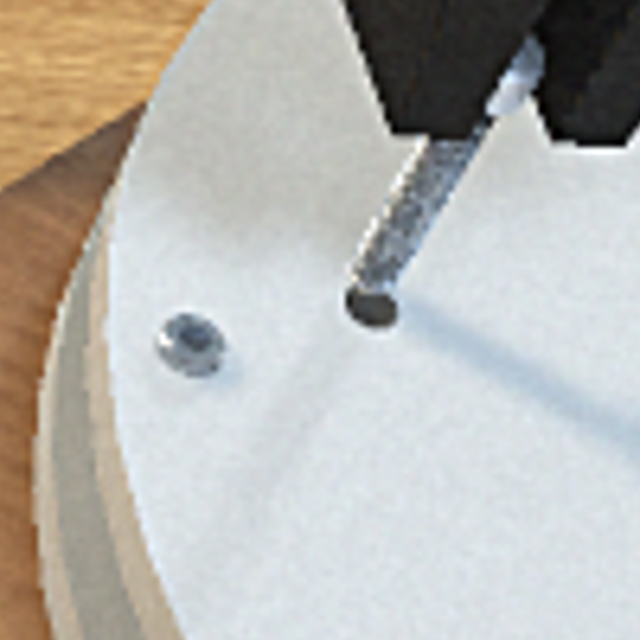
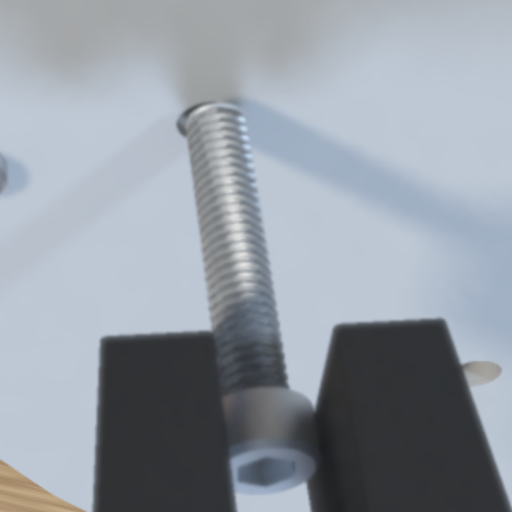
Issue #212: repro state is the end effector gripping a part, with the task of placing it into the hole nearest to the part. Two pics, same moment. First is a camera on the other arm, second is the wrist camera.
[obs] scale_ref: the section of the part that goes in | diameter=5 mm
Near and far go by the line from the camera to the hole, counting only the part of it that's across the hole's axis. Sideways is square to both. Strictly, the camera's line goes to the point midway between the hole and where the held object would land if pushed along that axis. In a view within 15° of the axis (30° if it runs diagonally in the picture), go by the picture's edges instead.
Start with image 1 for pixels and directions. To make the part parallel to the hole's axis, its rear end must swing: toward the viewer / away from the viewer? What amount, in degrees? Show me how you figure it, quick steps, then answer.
If it were straight, the part would be seen about 44° from end-on
It's seen about 47° from end-on
Its rear end leans 47 - 44 = 3° away from the viewer, so its tip points toward the viewer
Answer: 3 degrees toward
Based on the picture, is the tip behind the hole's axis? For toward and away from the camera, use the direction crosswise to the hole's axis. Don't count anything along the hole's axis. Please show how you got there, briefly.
Image 1: tip at (372, 276), hole at (371, 306)
Image 2: tip at (215, 121), hole at (209, 122)
Let g be the gap along the axis, d the offset away from image 1's camera, and s the offset to the right in image 1
s ≈ -1.3 mm
In image 1 it looks 2.5 mm out along the axis: 0.69 g + 0.72 d = 2.5
In image 2 it looks -0.1 mm out along the axis: 0.8 g - 0.42 d + 0.43 s = -0.1
Solving: g = 1.6 mm, d = 1.9 mm
Answer: yes
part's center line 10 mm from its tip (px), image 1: (413, 206)
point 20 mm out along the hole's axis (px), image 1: (451, 170)
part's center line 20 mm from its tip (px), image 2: (246, 336)
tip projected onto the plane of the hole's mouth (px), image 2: (214, 104)
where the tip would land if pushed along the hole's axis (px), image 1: (366, 286)
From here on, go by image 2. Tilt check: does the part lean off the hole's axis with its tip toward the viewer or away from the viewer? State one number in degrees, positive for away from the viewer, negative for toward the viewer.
+2
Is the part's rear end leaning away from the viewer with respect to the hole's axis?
no
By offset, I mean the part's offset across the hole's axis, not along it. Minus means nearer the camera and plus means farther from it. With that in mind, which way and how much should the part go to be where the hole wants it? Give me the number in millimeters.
+2.3 mm
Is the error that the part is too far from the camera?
No
